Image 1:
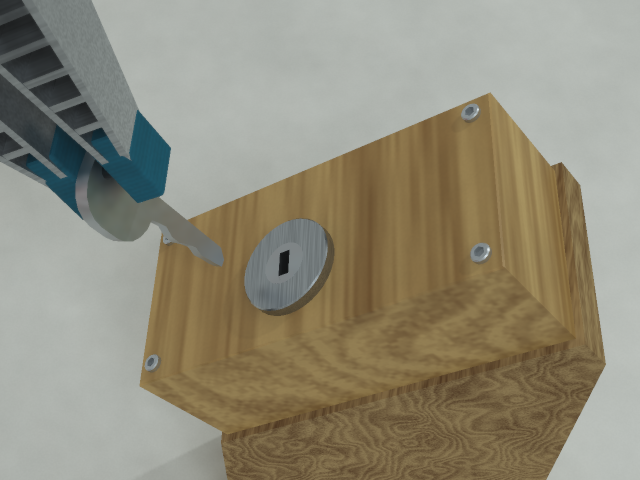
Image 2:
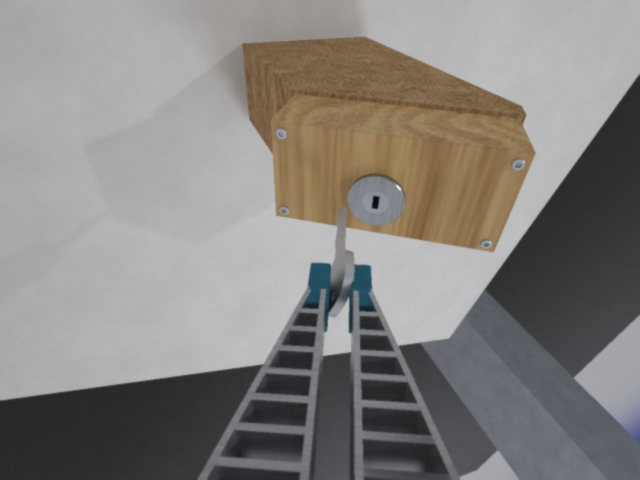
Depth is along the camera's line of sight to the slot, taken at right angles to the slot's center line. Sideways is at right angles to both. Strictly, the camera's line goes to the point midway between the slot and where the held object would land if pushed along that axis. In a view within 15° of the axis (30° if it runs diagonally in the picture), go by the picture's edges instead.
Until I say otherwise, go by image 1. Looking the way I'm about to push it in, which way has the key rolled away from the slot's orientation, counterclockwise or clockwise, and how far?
Clockwise, 18°.
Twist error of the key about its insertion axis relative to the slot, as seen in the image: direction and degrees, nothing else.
clockwise 18°
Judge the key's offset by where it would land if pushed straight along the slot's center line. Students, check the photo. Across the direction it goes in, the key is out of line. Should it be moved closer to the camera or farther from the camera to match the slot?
Closer
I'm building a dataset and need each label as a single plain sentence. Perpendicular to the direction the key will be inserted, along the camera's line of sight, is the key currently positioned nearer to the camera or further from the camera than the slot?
It is positioned further from the camera.
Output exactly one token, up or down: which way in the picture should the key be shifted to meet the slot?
up
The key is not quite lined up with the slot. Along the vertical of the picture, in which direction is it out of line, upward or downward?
Downward
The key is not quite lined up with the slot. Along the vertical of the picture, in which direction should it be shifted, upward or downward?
Upward
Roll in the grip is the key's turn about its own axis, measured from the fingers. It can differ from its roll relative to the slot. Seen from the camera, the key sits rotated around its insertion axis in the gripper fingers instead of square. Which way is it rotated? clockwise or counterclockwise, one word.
clockwise
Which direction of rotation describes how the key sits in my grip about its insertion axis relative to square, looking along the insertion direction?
Clockwise
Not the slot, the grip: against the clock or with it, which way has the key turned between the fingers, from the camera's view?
with
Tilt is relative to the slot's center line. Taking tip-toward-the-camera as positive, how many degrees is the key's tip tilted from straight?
-12 degrees
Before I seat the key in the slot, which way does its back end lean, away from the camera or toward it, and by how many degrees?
Toward the camera, by 12 degrees.
